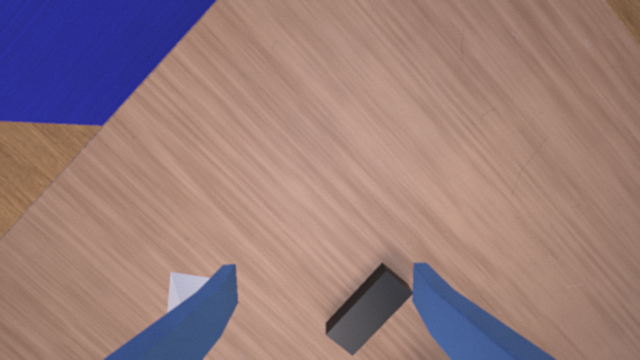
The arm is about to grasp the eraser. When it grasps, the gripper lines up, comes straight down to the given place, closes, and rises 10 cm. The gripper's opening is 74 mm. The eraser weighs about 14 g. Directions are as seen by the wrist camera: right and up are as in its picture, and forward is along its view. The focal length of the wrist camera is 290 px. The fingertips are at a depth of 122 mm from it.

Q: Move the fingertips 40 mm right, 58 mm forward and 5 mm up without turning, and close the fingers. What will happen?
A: The fingers miss it, and close on air.

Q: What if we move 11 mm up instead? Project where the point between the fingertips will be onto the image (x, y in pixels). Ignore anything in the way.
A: (324, 257)

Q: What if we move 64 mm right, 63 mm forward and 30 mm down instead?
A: (423, 294)
